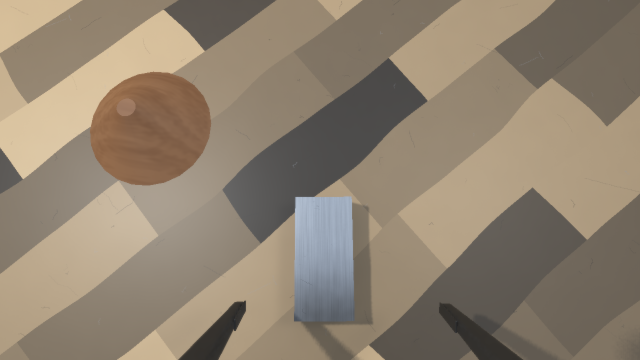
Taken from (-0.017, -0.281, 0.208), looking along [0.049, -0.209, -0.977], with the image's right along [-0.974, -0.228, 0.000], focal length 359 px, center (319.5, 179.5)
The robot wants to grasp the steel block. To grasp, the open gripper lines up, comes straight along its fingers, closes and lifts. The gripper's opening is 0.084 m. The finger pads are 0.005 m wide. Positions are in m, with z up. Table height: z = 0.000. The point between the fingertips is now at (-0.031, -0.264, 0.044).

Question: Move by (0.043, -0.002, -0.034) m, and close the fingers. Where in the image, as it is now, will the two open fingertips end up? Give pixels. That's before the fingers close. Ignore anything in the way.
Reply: (181, 273) and (338, 275)

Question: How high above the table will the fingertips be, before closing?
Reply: 0.010 m

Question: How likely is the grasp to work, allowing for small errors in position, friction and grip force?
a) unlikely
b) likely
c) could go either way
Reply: a
